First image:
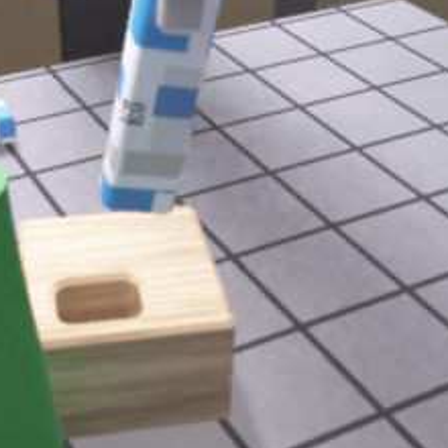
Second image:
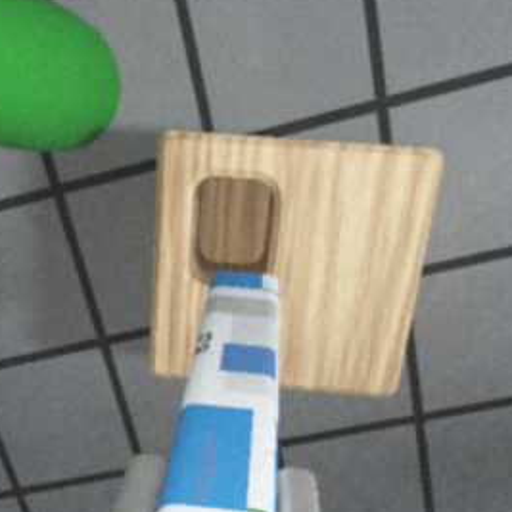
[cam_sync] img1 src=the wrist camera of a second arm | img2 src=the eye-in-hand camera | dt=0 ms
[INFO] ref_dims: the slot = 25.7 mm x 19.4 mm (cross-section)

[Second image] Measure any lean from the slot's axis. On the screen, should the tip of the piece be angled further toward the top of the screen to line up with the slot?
No
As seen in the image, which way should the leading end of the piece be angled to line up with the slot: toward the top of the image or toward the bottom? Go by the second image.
bottom
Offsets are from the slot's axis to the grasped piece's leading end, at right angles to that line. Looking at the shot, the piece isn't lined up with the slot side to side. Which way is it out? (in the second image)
Right
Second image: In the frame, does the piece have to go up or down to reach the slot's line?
It has to go up in the frame.
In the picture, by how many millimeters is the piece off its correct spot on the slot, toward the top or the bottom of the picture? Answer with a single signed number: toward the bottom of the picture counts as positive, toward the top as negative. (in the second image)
+12.5 mm
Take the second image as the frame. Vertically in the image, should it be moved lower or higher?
Higher
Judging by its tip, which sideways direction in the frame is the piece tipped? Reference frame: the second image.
Right
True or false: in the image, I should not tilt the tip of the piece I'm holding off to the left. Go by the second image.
False
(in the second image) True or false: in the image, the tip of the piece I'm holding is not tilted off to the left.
True
